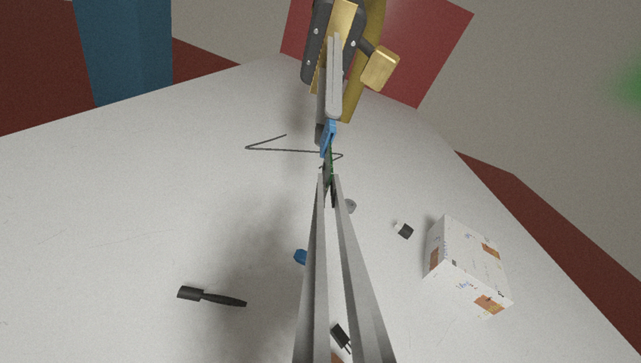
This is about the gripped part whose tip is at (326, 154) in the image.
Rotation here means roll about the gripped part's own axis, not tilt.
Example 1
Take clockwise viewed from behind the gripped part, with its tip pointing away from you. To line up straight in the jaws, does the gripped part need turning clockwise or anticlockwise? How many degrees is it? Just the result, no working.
10.6° anticlockwise

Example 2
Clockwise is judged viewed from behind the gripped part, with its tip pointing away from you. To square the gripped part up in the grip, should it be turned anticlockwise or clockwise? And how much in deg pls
10.6° anticlockwise

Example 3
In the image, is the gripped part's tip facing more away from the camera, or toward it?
away
